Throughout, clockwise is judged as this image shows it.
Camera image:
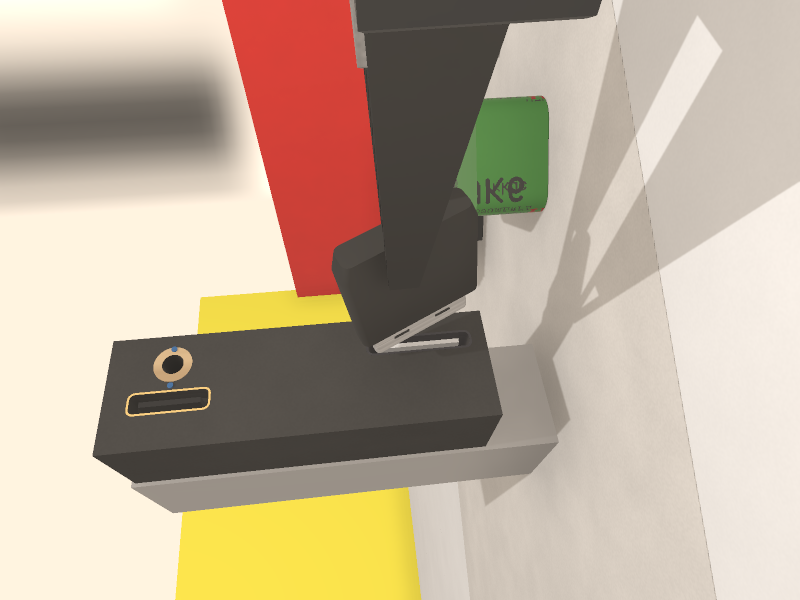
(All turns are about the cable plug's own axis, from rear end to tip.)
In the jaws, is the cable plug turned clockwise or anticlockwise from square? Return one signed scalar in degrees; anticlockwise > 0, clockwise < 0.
+22
